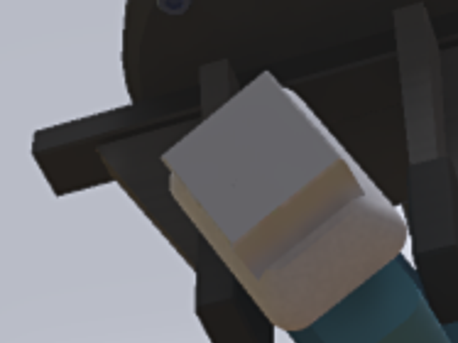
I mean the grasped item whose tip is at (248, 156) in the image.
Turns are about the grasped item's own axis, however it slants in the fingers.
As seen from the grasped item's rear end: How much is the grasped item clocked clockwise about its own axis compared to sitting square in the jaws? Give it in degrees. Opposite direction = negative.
28
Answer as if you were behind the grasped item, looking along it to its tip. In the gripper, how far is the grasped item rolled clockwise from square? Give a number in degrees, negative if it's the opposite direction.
28
